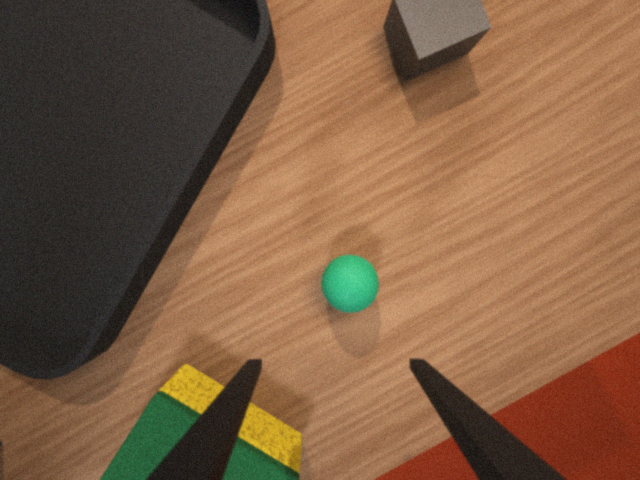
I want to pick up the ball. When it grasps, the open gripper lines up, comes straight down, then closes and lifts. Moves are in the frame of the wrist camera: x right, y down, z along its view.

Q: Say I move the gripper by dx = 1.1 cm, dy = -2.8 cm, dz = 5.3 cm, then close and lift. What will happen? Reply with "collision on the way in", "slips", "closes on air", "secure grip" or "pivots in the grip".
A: secure grip

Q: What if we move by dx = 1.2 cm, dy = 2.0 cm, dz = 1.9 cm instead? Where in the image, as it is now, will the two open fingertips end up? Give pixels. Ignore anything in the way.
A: (292, 382) and (420, 381)

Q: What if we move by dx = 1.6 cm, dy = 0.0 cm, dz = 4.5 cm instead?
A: (303, 329) and (410, 329)
